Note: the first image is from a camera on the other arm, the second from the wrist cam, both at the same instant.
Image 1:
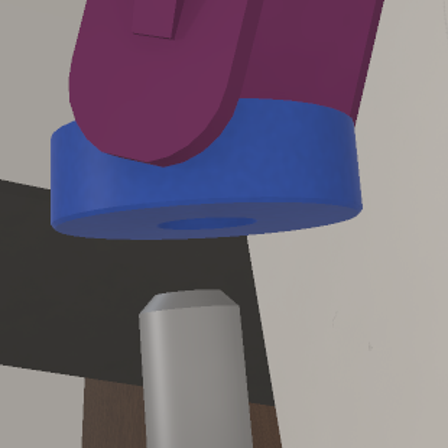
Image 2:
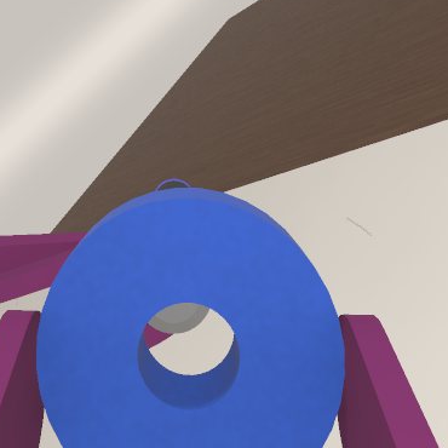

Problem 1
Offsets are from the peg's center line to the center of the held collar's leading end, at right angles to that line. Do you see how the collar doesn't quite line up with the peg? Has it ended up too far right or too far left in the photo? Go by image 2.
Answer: It's ended up too far right.
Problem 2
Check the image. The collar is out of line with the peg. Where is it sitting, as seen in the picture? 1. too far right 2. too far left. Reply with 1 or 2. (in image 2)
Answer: 1
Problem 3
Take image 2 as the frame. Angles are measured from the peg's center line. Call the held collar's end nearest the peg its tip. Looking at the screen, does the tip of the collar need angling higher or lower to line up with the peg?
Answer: Lower
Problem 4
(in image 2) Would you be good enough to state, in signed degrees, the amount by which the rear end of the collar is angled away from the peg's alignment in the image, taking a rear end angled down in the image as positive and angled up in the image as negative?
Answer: +2.6°
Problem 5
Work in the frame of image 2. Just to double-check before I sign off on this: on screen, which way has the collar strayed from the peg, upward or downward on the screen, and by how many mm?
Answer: Downward, 1 mm
